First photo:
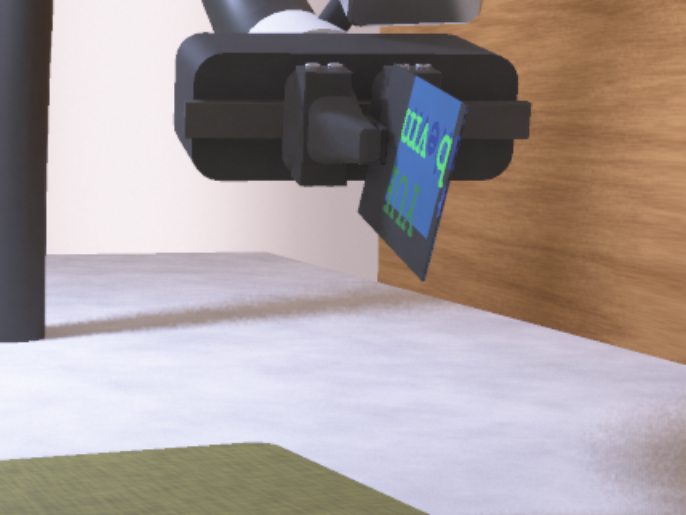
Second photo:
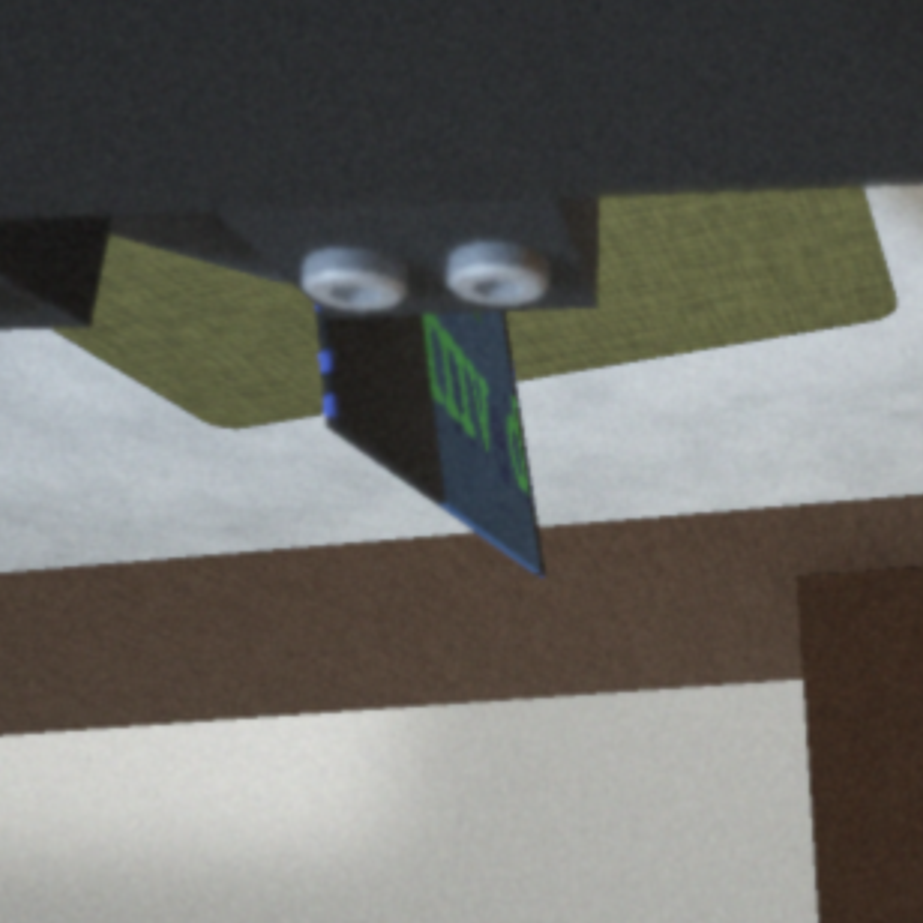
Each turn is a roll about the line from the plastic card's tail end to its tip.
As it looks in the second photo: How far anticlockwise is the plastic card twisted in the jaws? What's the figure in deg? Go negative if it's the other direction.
11
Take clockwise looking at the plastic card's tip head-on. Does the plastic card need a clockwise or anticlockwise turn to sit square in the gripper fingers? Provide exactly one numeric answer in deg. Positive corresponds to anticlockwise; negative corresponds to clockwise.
11
